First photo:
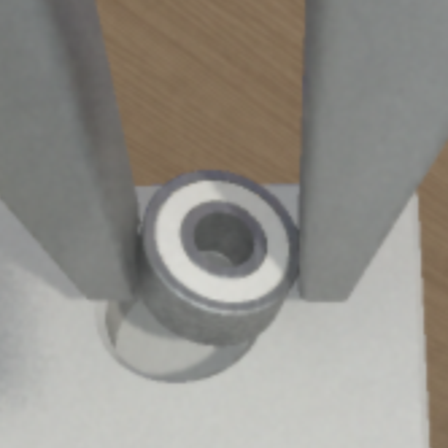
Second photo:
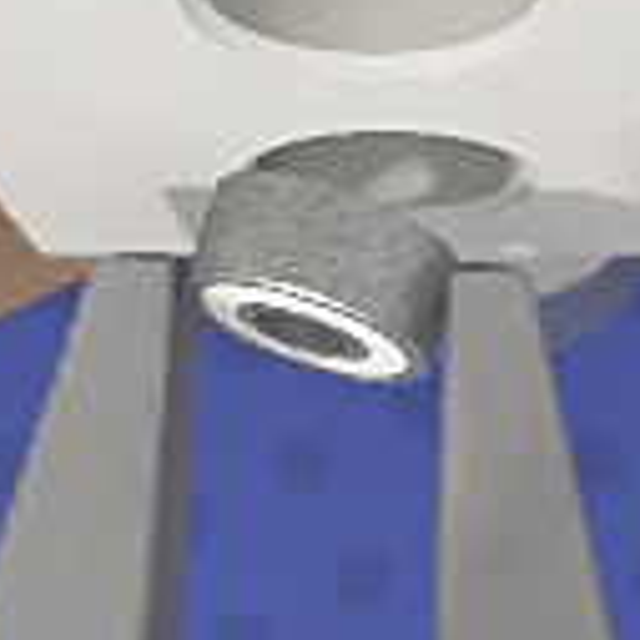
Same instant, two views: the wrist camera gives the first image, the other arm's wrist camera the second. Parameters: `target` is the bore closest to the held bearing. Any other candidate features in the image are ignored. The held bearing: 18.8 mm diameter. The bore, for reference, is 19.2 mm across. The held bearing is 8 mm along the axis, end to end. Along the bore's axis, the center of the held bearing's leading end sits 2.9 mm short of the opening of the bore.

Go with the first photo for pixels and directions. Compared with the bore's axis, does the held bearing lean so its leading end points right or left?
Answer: left
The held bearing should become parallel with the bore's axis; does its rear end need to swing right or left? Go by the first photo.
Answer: left
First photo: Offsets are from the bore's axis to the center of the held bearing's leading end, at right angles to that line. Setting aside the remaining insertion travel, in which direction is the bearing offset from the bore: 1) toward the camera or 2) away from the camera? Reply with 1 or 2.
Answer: 2
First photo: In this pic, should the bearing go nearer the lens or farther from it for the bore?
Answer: Nearer
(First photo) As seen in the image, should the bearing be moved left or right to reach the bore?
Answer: Left
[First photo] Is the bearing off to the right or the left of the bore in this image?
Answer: The right
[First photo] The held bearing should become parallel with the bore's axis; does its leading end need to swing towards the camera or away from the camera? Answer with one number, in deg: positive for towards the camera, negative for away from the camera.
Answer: 7
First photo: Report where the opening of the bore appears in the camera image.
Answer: [180, 307]
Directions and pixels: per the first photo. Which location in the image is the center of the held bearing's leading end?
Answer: [210, 276]
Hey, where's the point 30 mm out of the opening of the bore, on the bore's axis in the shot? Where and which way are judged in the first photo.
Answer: [140, 126]
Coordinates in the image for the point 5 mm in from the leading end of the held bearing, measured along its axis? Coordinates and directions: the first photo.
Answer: [218, 254]
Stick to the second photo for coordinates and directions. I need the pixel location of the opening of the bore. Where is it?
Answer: [390, 182]
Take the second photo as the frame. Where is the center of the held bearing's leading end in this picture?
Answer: [337, 232]
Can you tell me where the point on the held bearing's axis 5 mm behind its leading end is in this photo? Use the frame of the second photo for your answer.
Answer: [316, 294]
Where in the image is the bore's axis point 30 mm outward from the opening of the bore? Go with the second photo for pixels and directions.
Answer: [388, 594]
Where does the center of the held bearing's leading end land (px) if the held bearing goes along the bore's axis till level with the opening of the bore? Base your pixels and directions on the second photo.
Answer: [338, 193]
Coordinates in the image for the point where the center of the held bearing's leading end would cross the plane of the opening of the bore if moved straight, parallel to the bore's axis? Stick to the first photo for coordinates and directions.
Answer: [212, 290]
